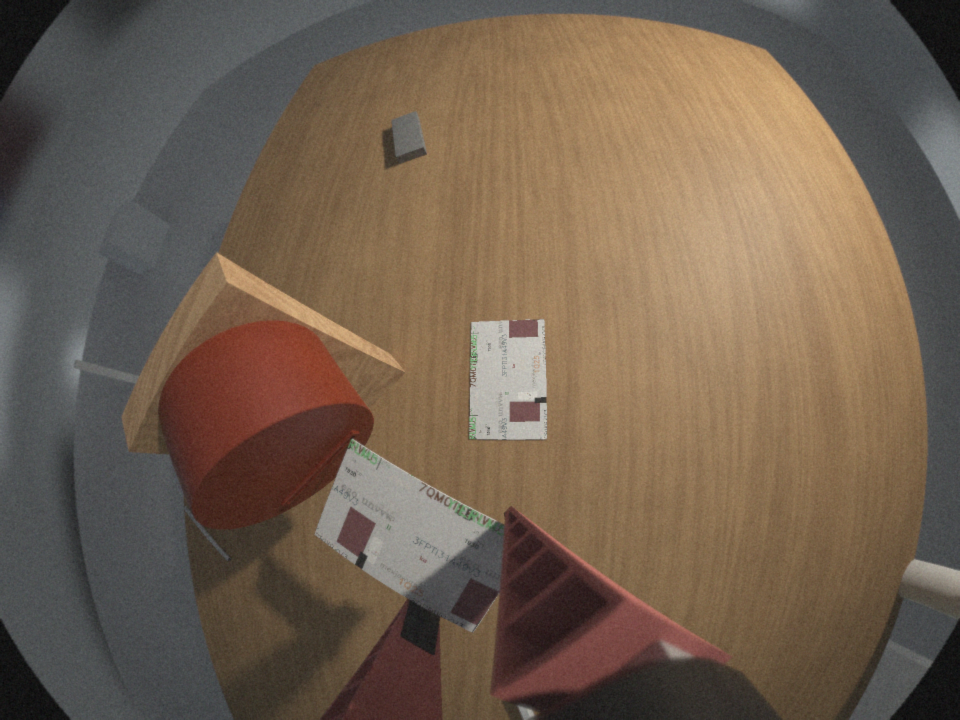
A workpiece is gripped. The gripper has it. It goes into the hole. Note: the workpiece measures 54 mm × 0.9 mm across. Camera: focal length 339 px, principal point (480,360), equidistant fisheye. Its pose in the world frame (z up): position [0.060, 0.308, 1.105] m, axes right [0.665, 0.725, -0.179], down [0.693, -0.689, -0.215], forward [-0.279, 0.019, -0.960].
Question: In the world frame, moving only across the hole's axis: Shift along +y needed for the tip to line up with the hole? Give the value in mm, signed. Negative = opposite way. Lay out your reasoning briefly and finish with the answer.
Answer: Move right ≈ -0.8 mm, along [0.00, 0.83, -0.55]
Move to the far side ≈ 4.3 mm, along [0.00, -0.55, -0.83]
y: -0.8 × 0.83 + 4.3 × -0.55 = -3.0 mm
Final answer: -3.0

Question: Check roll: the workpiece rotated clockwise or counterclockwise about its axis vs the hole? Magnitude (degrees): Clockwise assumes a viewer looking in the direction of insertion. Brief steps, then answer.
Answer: Across its tip, its midline runs from (315,531) to (350,441)
Matched to the hole, that would run from (314,532) to (351,441)
So it's rolled about 2° counterclockwise
Final answer: 2 deg counterclockwise

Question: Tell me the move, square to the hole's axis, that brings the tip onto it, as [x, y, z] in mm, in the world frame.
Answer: [0.0, -3.0, -3.1]

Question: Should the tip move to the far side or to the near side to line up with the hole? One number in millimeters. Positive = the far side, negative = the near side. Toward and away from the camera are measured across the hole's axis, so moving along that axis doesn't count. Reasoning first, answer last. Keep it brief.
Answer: Tip at (331,489), hole at (318,472)
Gap along the axis ≈ 11.7 mm
Pushed straight in, it lands at (317,469)
Its miss has a component of 2.9 px to the near side
Scale that way ≈ 0.68 px/mm
Offset = 2.9 / 0.68 = 4.3 mm
Final answer: 4.3

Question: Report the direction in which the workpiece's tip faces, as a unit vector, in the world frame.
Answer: [-0.93, -0.36, 0.01]

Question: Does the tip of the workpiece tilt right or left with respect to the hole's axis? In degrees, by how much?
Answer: 18 deg left

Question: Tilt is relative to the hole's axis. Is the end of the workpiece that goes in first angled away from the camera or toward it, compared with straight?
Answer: away

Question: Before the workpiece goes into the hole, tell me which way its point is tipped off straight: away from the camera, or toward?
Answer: Away

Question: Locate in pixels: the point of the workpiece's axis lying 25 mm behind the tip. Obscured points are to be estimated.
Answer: (374,519)

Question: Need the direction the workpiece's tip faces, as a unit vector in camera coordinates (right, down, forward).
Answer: [-0.89, -0.40, 0.24]

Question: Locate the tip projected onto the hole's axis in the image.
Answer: (331,492)

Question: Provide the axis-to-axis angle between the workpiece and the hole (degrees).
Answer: 21
